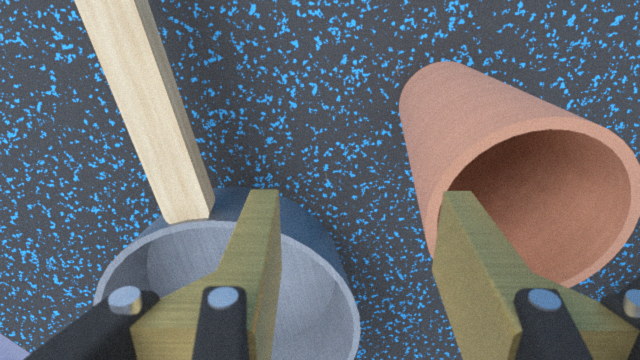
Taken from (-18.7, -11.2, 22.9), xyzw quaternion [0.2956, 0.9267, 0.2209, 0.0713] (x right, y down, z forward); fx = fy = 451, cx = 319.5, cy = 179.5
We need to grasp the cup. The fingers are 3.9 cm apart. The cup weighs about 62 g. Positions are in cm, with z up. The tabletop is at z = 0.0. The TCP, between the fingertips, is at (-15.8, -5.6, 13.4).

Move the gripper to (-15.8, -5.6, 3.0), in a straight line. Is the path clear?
No.
